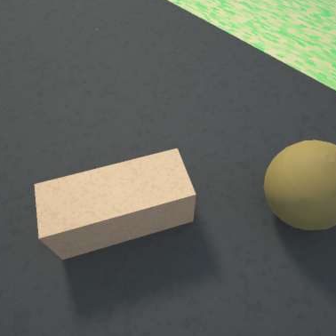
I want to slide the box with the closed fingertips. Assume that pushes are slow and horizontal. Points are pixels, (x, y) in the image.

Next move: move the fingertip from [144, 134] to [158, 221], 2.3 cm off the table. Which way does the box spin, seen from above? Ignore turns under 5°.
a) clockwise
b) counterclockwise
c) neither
a
